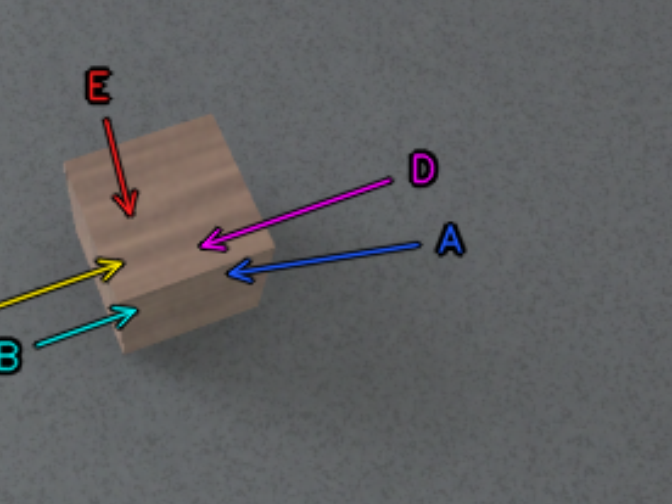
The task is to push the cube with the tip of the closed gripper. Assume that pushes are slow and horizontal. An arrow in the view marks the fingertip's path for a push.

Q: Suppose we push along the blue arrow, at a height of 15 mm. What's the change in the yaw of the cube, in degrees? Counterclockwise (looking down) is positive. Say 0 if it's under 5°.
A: -15
